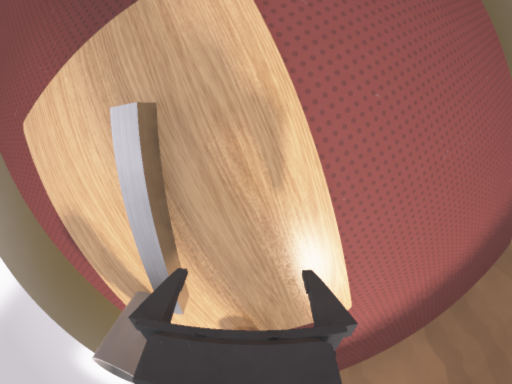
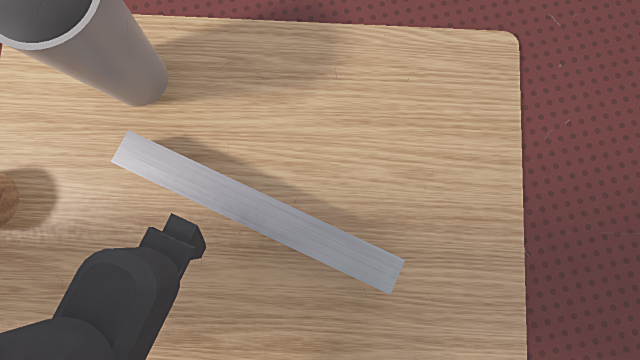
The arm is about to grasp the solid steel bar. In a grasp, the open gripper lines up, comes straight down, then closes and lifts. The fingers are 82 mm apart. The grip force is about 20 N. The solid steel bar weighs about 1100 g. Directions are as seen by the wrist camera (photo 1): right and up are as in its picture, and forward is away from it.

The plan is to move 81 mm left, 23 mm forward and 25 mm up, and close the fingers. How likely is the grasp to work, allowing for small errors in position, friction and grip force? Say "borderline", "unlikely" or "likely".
likely

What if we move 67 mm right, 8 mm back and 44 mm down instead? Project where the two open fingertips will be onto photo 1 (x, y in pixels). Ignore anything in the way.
(280, 329) and (377, 315)

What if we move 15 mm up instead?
(186, 251) and (302, 252)

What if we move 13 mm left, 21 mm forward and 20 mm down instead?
(182, 281) and (279, 285)

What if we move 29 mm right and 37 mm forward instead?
(232, 257) and (324, 254)
